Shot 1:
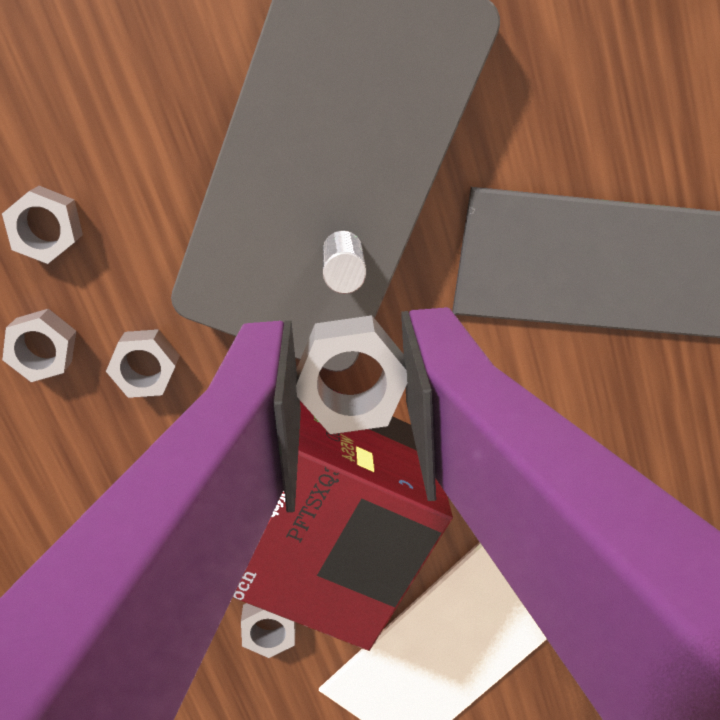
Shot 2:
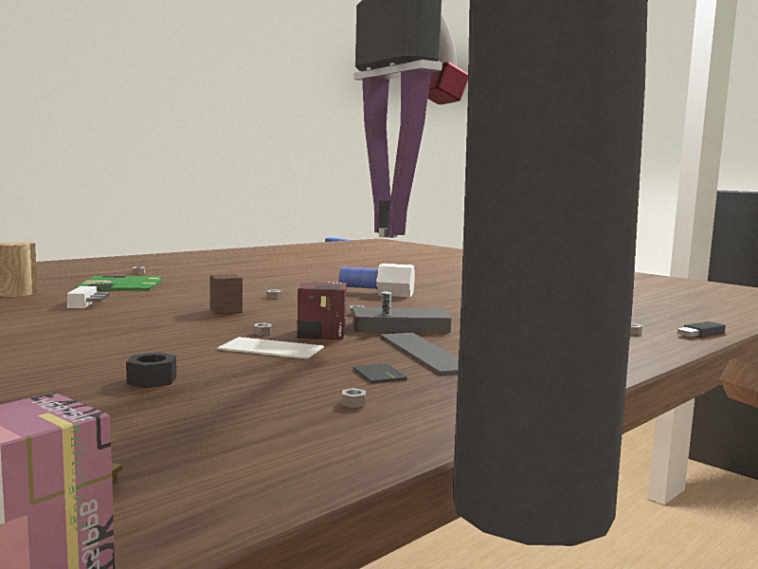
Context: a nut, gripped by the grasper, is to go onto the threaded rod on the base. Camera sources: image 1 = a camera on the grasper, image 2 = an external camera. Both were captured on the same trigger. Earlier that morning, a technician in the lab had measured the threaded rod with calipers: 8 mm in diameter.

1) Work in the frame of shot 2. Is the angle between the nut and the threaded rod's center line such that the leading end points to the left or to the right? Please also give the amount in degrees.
0°
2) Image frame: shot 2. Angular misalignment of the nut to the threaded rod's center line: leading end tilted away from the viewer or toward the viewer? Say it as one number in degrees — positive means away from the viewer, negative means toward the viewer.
0
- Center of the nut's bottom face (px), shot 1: (350, 364)
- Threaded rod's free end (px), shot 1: (344, 273)
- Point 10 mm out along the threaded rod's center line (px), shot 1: (345, 289)
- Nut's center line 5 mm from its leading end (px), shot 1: (351, 378)
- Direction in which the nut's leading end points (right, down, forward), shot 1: [-0.04, -0.36, 0.93]
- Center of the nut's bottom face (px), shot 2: (388, 236)
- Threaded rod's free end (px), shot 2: (386, 292)
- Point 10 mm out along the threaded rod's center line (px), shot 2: (386, 280)
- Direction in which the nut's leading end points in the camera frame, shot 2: [-0.04, 0.99, 0.16]
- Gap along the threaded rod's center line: 45 mm
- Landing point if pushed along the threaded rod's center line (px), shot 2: (386, 292)
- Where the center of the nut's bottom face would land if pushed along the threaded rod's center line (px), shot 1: (343, 274)
